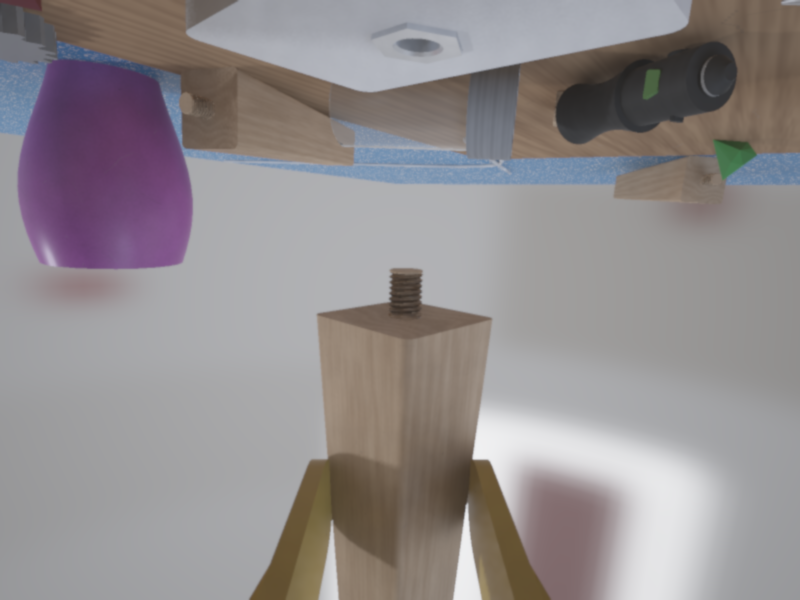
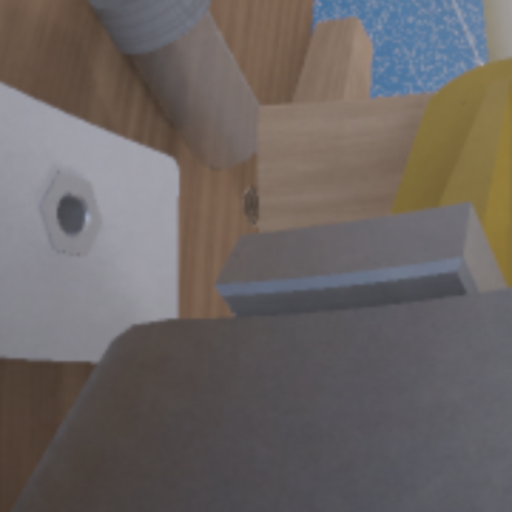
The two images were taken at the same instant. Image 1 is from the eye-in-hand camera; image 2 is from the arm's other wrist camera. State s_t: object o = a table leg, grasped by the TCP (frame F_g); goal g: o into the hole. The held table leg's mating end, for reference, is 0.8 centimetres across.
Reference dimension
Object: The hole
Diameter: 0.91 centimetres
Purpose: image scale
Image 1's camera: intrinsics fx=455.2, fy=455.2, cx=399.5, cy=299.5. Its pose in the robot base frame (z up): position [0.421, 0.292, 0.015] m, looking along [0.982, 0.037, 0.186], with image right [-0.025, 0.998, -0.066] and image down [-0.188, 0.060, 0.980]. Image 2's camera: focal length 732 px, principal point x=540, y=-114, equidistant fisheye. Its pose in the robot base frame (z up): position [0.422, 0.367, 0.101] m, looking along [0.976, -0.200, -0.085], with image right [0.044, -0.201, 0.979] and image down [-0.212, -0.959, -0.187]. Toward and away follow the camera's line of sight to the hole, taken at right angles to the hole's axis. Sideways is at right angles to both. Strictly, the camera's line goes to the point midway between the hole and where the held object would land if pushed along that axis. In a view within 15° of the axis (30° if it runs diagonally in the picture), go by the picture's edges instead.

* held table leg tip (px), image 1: x=406, y=269
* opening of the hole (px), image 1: x=417, y=48
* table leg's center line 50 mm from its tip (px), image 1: x=400, y=469
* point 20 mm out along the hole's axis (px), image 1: x=411, y=149
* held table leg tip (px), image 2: x=252, y=206
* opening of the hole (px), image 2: x=73, y=214
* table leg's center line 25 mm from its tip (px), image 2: x=372, y=196
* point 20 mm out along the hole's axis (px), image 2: x=142, y=217
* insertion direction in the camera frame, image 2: [-0.98, 0.19, 0.08]
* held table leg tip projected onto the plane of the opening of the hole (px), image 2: x=76, y=206
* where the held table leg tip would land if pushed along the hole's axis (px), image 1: x=421, y=51
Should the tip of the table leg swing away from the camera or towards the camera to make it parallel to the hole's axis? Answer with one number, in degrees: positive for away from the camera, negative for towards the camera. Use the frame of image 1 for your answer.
0
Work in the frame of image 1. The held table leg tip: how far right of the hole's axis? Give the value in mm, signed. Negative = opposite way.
+0.7
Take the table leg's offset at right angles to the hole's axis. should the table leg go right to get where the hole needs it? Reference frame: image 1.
no
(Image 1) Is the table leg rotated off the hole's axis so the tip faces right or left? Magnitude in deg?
left, 2°
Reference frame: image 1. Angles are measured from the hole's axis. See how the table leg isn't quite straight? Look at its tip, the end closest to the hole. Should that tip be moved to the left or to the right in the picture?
Right
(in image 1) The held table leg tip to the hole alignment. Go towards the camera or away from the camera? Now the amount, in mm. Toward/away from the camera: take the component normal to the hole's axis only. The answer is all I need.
towards, 2.1 mm
